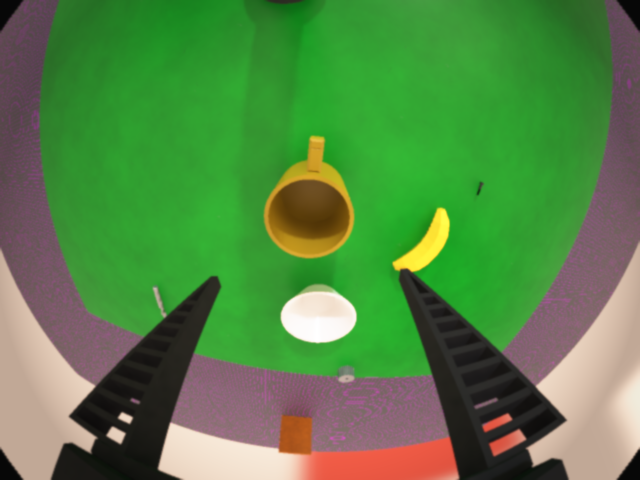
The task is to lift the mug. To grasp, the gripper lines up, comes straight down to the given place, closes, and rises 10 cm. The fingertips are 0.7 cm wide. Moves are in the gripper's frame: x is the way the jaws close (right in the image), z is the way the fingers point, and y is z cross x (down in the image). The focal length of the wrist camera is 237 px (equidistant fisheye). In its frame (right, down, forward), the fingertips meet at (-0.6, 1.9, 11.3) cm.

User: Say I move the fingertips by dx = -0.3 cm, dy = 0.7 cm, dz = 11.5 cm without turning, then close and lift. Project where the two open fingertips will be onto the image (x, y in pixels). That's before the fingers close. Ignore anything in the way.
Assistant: (262, 212) and (358, 206)

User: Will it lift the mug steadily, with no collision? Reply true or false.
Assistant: true

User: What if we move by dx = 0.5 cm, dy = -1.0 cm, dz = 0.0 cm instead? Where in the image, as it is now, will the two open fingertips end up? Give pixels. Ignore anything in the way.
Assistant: (222, 266) and (411, 257)

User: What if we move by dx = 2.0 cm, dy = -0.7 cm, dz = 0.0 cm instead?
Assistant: (253, 269) and (438, 259)

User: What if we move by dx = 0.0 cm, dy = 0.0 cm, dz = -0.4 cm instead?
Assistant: (217, 285) and (401, 278)

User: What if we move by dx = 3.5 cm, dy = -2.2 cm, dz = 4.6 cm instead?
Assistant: (290, 204) and (432, 199)
